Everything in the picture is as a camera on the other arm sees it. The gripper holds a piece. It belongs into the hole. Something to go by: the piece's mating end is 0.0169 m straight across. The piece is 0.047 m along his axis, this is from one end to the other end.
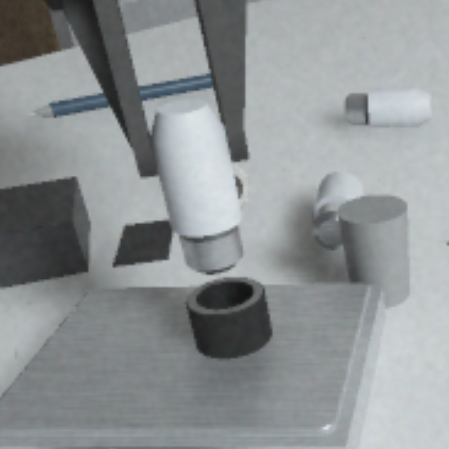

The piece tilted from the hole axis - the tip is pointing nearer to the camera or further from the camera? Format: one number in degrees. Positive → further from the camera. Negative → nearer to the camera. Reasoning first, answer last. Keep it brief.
Tip at (216, 264)
30 mm back along its center line: (195, 167)
If it were straight, that would be at (194, 167)
The difference has a component of 0.2 px nearer to the camera
At about 1.25 px/mm, that's 0.2 / 1.25 = 0.2 mm
Its back end leans asin(0.2 / 30) = 0° that way
Answer: 0

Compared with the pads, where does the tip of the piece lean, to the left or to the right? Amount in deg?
0°

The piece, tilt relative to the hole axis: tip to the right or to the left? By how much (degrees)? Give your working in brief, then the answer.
Tip at (216, 264)
30 mm back along its center line: (195, 167)
If it were straight, that would be at (194, 167)
The difference has a component of 0.1 px to the right
At about 3.73 px/mm, that's 0.1 / 3.73 = 0.0 mm
Its back end leans asin(0.0 / 30) = 0° that way
Answer: 0°

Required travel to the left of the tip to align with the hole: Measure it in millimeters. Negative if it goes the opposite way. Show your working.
Tip at (216, 264), hole at (225, 295)
Gap along the axis ≈ 8.1 mm
Pushed straight in, it lands at (221, 288)
Its miss has a component of 2.0 px to the left
Scale that way ≈ 3.44 px/mm
Offset = 2.0 / 3.44 = 0.6 mm
Answer: -0.6

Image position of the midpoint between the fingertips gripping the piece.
(195, 169)

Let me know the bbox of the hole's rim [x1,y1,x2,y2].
[195, 281, 253, 309]

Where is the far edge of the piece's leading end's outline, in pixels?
(214, 256)

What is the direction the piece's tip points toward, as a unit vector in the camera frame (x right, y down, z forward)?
[0.06, 0.84, 0.55]

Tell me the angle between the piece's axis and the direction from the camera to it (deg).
64

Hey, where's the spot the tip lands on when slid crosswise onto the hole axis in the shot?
(219, 270)
